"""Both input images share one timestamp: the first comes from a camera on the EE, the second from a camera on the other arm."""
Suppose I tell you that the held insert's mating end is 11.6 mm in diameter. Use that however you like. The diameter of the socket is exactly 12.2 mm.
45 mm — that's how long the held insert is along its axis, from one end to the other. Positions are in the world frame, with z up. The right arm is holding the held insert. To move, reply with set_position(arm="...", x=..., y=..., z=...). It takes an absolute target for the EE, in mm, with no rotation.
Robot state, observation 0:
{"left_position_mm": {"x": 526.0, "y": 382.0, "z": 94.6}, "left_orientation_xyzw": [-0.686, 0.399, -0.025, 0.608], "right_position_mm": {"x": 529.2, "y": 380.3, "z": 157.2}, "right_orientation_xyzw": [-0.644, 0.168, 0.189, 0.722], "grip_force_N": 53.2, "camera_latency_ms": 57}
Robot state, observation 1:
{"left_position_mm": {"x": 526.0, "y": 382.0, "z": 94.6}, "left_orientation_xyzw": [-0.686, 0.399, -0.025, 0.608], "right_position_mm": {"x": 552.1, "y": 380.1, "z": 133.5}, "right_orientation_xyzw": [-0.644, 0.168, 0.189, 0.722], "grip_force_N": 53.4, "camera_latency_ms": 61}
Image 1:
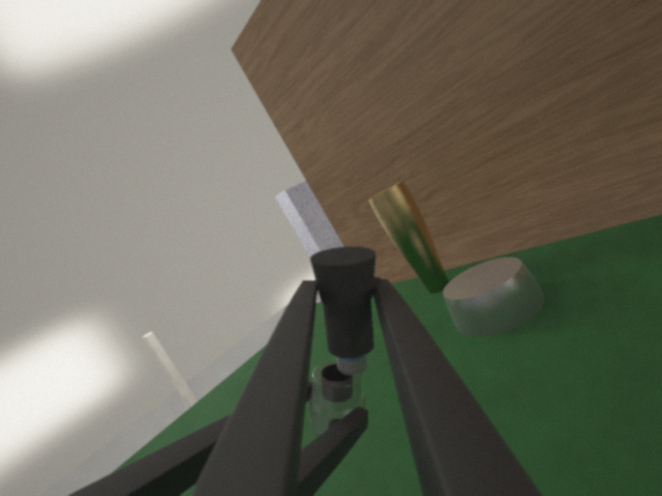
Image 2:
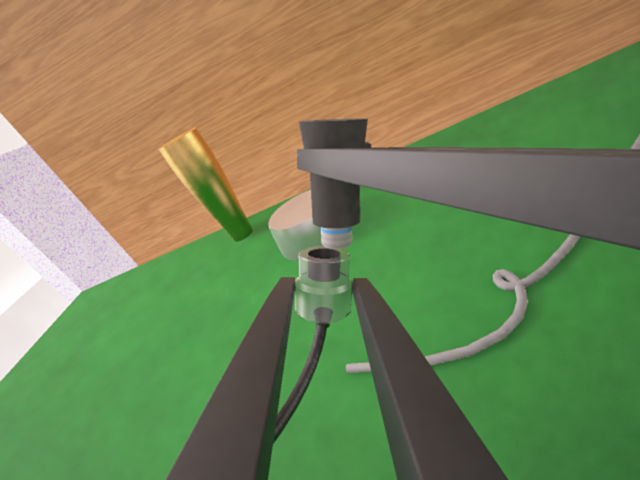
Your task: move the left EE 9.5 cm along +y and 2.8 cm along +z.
set_position(arm="left", x=526.0, y=477.0, z=122.6)

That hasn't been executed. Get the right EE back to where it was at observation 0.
set_position(arm="right", x=529.2, y=380.3, z=157.2)
